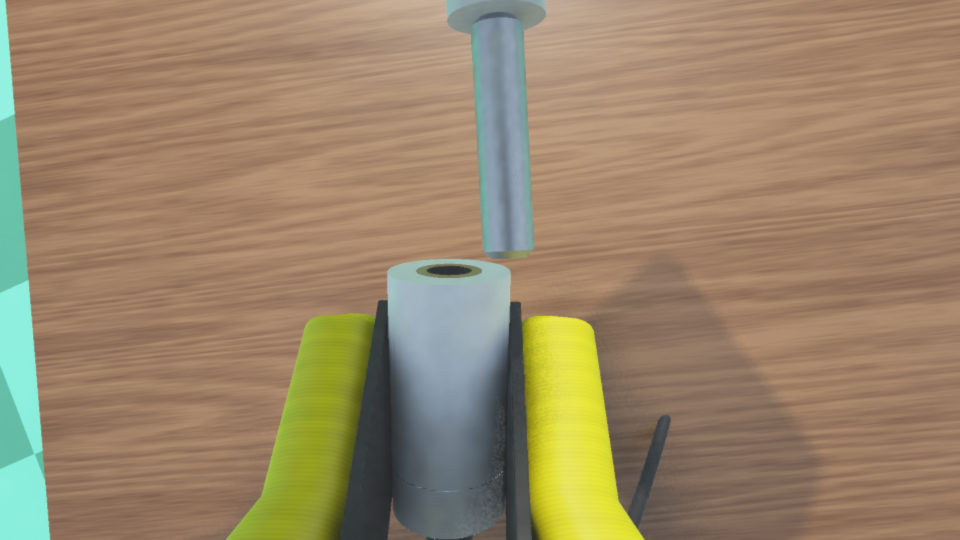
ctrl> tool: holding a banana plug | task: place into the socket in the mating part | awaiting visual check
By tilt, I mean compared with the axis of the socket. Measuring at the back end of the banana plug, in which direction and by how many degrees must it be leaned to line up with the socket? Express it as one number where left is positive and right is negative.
-3.8°
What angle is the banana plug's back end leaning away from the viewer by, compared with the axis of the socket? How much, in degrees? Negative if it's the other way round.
+8.3
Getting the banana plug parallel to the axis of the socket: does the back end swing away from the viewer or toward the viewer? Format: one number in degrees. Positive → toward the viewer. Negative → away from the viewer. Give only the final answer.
+8.3
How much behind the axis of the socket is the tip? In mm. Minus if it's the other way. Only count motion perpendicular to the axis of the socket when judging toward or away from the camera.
-8.6
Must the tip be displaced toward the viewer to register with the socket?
No
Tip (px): [509, 257]
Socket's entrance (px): [449, 270]
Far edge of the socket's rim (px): [450, 266]
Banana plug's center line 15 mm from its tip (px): [498, 59]
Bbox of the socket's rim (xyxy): [426, 266, 471, 275]
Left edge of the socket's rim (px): [426, 270]
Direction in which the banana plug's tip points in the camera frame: [0.06, 1.00, 0.07]
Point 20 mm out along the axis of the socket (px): [449, 41]
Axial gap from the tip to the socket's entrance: 2.9 mm
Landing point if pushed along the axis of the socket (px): [508, 294]
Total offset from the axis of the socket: 10.0 mm
